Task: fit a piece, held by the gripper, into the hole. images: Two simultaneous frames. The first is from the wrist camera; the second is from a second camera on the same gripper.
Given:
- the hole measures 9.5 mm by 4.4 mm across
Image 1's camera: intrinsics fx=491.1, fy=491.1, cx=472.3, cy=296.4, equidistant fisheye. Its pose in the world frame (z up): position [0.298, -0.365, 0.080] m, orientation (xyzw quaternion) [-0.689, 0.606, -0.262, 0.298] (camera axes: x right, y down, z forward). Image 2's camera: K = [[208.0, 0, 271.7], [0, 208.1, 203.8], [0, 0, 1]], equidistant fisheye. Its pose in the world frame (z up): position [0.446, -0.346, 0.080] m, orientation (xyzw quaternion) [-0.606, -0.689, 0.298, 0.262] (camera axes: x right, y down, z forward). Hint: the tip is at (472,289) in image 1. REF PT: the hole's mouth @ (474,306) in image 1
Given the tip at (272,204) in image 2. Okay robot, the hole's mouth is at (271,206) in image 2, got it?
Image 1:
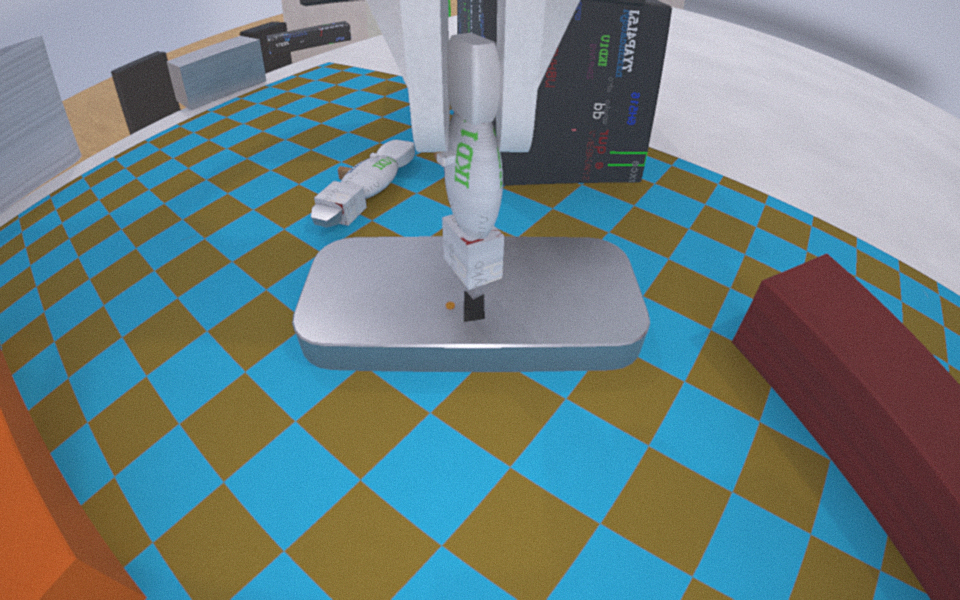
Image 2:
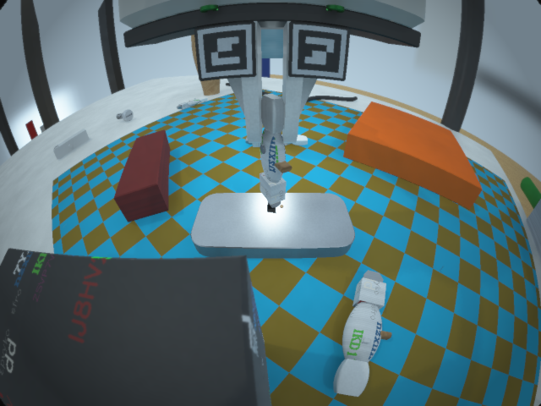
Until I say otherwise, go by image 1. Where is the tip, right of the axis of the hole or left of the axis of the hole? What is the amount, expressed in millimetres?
0.4 mm left

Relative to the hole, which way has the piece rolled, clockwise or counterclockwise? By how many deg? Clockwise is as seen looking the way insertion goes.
28° counterclockwise

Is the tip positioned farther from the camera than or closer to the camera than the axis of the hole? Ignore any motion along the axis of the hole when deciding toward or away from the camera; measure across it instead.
farther
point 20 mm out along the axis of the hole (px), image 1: (474,227)
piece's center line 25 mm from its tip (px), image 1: (472,184)
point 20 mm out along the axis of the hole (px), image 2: (271,173)
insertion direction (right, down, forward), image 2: [0.00, 0.73, 0.68]
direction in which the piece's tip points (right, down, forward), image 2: [0.00, 0.73, 0.68]
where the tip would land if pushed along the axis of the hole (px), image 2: (272,209)
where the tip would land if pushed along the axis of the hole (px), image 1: (472,300)

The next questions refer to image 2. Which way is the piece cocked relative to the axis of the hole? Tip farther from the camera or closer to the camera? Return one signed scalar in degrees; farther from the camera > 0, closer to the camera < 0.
0

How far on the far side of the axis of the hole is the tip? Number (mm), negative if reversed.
-1.7
